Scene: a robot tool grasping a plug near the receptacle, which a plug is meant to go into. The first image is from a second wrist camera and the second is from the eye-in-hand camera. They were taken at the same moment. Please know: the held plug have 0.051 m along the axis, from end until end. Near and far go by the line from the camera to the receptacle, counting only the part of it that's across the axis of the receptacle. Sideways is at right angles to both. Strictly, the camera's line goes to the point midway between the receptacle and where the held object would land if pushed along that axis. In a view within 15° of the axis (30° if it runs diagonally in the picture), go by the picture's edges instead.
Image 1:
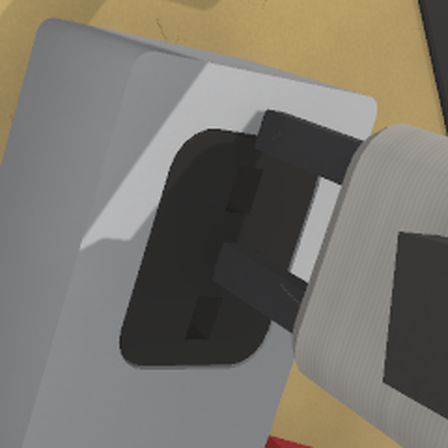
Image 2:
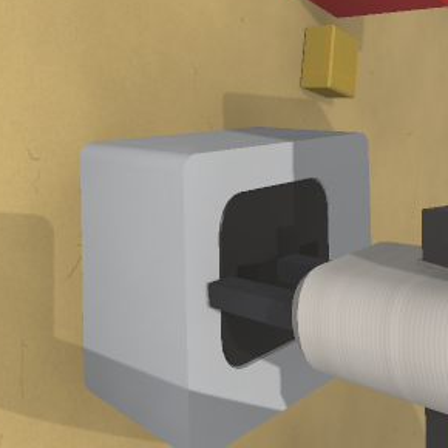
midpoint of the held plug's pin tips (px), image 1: [244, 194]
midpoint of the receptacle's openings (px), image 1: [223, 255]
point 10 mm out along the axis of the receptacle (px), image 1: [279, 292]
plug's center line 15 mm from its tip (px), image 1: [343, 245]
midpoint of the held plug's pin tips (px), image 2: [252, 277]
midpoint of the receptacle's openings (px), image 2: [280, 266]
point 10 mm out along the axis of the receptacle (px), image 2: [337, 281]
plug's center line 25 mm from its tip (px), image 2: [418, 314]
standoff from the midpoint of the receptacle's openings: 0 mm
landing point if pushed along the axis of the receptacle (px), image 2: [250, 277]
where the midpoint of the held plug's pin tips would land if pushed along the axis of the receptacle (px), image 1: [242, 193]
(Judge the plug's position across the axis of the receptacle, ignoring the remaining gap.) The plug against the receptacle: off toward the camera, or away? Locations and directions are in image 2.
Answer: toward the camera
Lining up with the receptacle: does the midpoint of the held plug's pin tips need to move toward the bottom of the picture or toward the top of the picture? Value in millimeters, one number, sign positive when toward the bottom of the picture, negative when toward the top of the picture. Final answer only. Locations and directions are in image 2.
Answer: -4
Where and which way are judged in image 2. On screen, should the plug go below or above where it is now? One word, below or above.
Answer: above
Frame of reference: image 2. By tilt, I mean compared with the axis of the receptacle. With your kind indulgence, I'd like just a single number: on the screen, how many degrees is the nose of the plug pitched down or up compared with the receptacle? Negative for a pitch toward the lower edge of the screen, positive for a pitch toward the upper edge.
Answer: -4.6°
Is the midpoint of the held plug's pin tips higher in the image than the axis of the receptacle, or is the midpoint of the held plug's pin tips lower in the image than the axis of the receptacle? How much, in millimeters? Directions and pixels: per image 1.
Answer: higher, 10 mm
